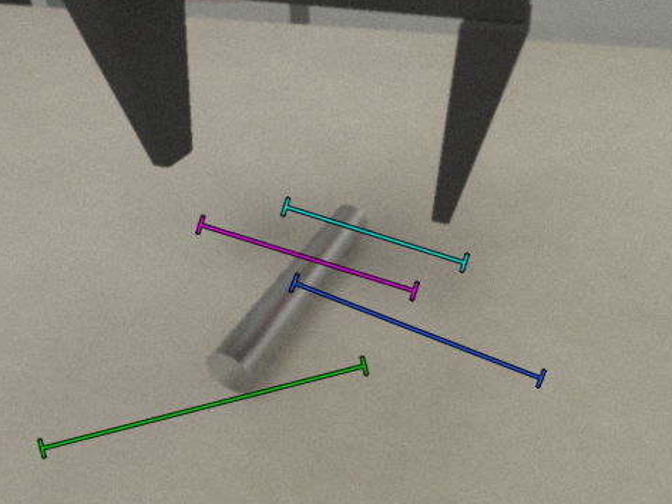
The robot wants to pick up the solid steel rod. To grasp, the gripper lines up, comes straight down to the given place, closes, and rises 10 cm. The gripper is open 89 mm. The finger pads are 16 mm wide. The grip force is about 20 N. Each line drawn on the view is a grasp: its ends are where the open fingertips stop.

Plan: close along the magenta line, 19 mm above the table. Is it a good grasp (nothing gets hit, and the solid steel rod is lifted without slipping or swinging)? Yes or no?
No
